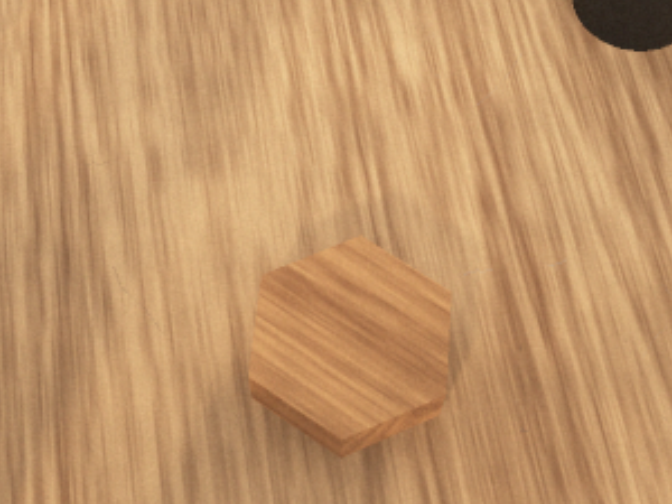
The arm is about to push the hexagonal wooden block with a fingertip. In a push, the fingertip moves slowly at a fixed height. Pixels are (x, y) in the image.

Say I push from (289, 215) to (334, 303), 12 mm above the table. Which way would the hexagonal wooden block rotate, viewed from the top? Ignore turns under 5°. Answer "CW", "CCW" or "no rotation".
no rotation
